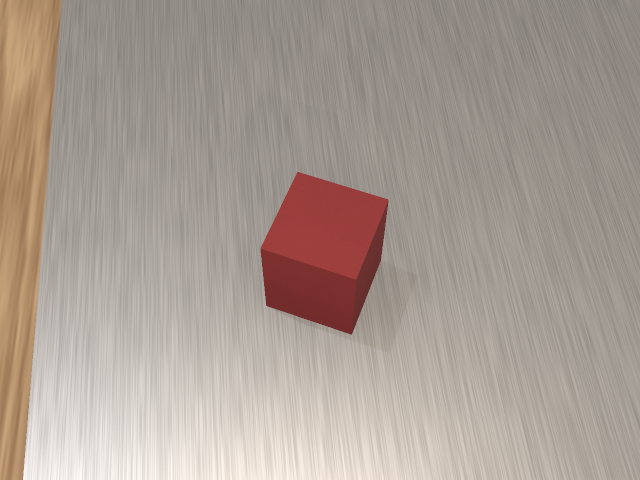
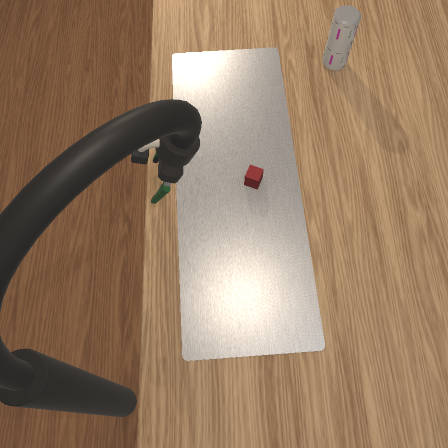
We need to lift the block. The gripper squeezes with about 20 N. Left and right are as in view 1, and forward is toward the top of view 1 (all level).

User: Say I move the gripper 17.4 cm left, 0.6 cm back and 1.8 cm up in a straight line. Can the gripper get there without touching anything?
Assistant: Yes
